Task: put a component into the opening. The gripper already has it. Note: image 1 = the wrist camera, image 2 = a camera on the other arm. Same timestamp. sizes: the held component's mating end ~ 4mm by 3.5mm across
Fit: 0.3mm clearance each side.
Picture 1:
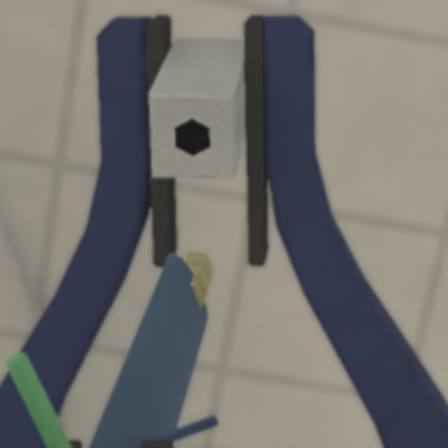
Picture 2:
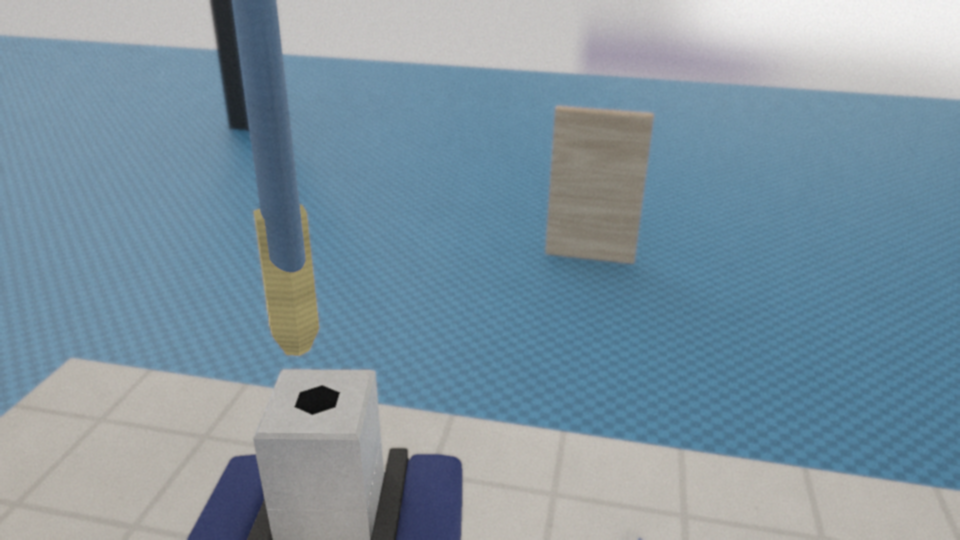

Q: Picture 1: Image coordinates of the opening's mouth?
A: [192, 137]
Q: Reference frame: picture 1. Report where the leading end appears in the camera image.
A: [197, 260]
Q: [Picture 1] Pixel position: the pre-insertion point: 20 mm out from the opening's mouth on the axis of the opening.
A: [168, 206]
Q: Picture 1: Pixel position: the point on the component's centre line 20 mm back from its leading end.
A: [171, 337]
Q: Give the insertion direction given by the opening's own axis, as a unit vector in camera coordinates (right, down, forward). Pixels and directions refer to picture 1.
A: [0.01, -0.30, 0.95]
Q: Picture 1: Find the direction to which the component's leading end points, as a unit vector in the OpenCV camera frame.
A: [0.01, -0.21, 0.98]
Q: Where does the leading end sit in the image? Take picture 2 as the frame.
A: [297, 349]
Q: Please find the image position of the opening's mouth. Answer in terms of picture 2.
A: [317, 399]
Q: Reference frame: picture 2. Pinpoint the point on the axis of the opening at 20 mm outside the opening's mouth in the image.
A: [291, 212]
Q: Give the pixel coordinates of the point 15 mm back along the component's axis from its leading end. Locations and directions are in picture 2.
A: [273, 161]
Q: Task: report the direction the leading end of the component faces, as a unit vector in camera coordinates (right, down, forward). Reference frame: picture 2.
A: [0.01, 0.92, 0.40]
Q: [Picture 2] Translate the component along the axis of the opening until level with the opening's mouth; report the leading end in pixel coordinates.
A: [315, 470]
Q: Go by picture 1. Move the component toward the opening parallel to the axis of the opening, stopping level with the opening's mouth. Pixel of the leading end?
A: [209, 213]
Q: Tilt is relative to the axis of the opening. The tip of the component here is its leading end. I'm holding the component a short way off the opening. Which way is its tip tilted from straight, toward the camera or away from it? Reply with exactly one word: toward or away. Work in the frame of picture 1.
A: away
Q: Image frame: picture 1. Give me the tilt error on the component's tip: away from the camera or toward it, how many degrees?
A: Away from the camera, 5°
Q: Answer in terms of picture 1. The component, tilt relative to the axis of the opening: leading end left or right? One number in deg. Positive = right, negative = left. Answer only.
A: +2
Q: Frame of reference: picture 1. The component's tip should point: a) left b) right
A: a
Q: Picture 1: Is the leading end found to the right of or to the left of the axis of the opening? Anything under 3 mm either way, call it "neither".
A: Right
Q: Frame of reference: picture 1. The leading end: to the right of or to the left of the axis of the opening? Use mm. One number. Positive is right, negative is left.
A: +4.4
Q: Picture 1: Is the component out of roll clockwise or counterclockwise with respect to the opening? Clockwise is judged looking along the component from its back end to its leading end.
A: Counterclockwise
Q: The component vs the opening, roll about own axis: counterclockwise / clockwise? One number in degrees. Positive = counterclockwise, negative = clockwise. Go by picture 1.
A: +23
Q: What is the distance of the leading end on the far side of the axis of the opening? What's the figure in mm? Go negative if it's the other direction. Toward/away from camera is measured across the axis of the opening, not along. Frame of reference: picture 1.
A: +8.6
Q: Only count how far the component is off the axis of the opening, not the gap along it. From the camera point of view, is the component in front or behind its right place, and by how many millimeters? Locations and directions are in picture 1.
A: Behind, 8.6 mm
